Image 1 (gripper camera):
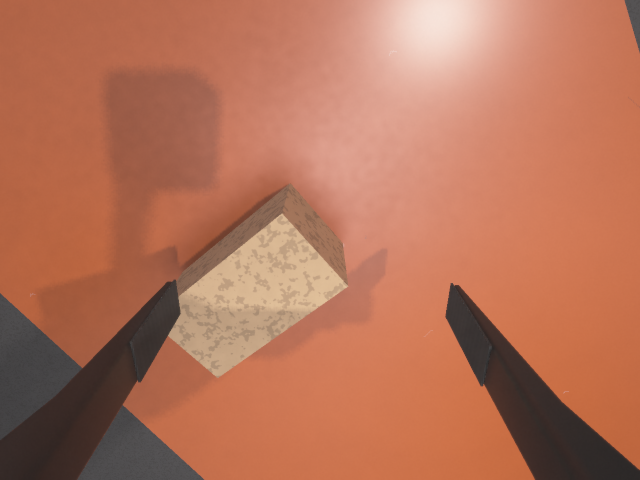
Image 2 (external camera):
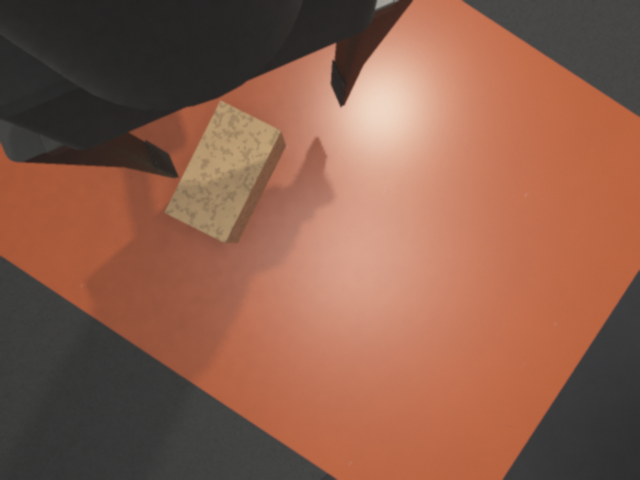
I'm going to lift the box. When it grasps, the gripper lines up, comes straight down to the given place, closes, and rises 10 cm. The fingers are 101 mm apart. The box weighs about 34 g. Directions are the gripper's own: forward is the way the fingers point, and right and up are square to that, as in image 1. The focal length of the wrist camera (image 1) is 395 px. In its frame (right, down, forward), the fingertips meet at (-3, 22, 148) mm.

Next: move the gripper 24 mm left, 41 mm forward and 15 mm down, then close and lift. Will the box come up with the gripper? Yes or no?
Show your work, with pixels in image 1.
Open fingertips: (162, 279) and (369, 281)
Their height above the table: 17 mm
Way in: clear.
The fingers overlap it by 28 mm from their tips.
Width at the pads: 75 mm
Once gripped, the pads press on it about 10° from head-on.
Weight: about 34 g
Center of mass: (255, 278), 6 mm horizontally from the middle of where it's gripped
The pads can hold that.
Answer: Yes

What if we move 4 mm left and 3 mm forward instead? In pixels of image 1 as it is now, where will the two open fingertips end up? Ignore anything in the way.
(170, 292) and (434, 295)
